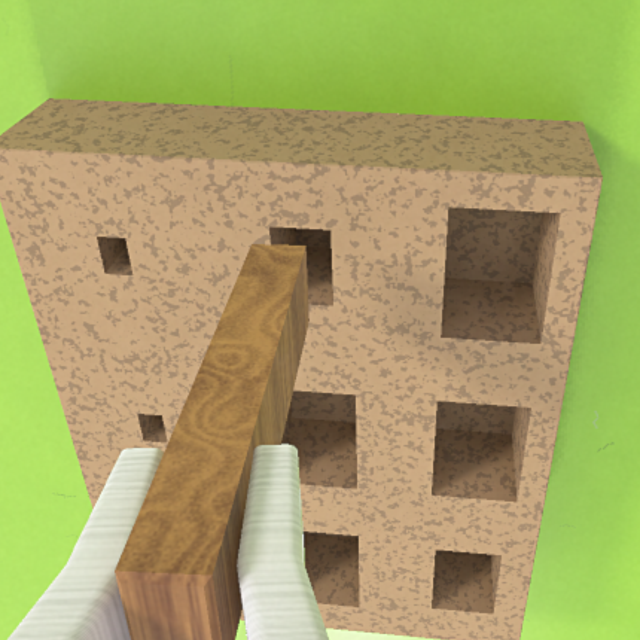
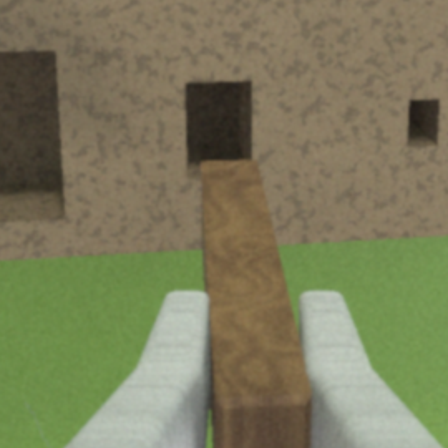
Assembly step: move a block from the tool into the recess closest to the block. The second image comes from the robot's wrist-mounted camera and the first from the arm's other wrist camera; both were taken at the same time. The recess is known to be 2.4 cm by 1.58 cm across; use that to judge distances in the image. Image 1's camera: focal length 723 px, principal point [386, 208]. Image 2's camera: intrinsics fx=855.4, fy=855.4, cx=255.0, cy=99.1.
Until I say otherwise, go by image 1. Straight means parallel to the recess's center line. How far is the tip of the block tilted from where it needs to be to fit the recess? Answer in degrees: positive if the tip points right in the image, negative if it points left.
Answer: -2°

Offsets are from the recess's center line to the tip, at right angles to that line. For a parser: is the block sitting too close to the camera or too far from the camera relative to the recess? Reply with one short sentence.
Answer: It is too close to the camera.

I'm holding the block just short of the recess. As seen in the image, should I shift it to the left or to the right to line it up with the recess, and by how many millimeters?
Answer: To the right, 4 mm

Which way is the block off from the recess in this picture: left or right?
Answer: left

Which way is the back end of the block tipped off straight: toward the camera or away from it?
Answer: The back end is tipped toward the camera.

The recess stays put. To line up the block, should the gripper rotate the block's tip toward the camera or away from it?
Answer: Rotate the tip 4° toward the camera.
